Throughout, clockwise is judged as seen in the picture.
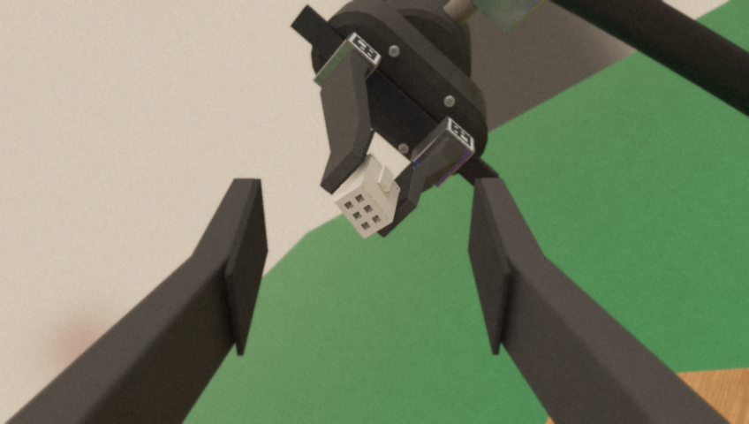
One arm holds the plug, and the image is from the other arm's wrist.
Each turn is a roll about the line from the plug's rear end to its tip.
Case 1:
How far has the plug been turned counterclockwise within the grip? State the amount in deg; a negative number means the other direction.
-12.3
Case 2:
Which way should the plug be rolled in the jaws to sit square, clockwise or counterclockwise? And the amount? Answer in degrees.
12.3° counterclockwise
